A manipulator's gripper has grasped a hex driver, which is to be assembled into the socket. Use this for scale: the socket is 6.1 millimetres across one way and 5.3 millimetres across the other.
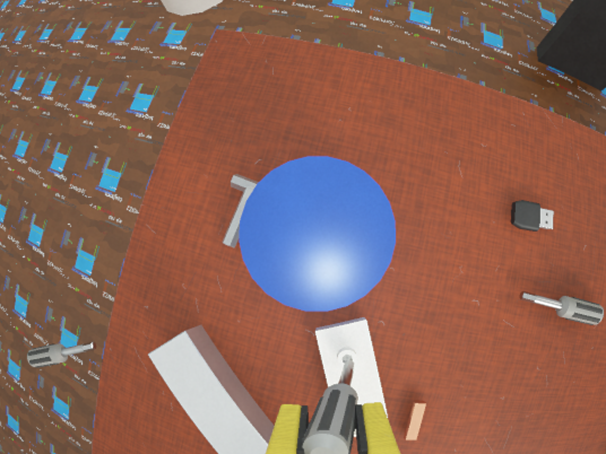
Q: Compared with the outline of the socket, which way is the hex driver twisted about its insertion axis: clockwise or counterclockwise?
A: It's twisted clockwise.
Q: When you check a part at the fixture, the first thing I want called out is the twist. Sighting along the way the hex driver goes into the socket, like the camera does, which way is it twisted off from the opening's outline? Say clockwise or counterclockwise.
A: clockwise
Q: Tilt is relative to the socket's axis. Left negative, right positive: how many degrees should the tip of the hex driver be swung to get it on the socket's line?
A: -10°
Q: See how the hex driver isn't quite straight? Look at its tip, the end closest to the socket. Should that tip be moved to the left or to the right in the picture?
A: Left
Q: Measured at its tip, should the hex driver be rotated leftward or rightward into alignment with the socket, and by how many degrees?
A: Leftward, 10°
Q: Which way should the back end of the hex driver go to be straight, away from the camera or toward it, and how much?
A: Toward the camera, 5 degrees.
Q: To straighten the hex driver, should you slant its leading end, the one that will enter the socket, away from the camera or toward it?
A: away
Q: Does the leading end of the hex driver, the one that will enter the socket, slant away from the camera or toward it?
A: toward
